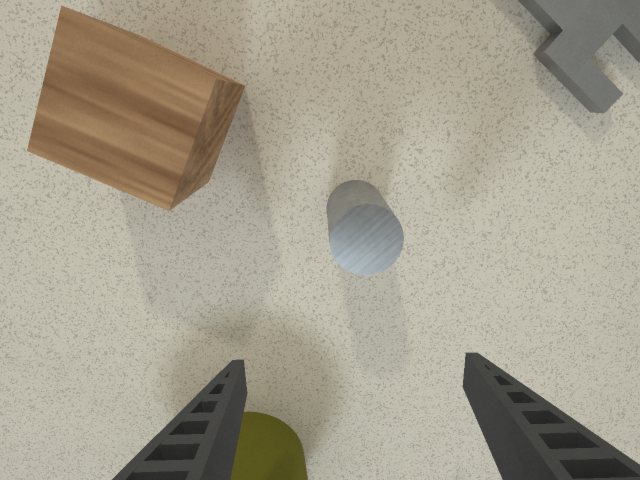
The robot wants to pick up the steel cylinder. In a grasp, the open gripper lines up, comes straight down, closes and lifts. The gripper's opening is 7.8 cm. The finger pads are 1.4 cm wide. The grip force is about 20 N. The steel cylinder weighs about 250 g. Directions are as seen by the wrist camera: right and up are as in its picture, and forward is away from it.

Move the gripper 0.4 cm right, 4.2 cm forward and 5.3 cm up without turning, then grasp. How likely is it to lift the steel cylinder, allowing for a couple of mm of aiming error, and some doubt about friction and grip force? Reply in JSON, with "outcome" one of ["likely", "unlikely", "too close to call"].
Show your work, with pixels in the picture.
Open fingertips: [271, 230] and [441, 225]
Their height above the table: 1.7 cm
Way in: clear.
The fingers overlap it by 3.4 cm from their tips.
Width at the pads: 2.7 cm
Once gripped, the pads press on it head-on.
Weight: about 250 g
Center of mass: [360, 222], 0.5 cm horizontally from the middle of where it's gripped
The pads can hold that.
Answer: {"outcome": "likely"}
